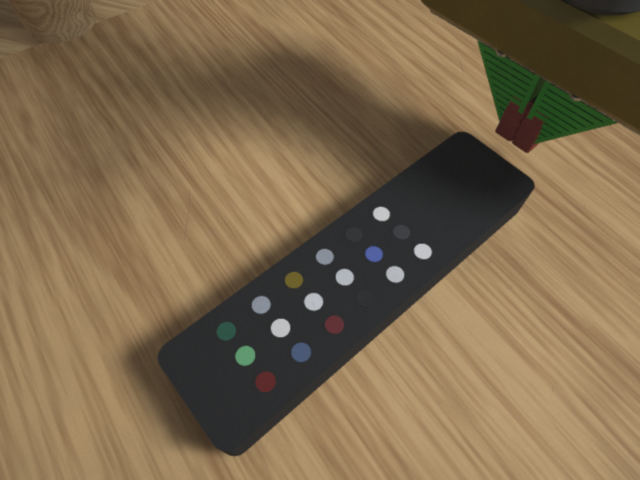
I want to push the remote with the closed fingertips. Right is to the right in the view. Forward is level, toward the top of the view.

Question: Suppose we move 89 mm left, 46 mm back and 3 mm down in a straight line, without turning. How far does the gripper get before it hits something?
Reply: About 16 mm
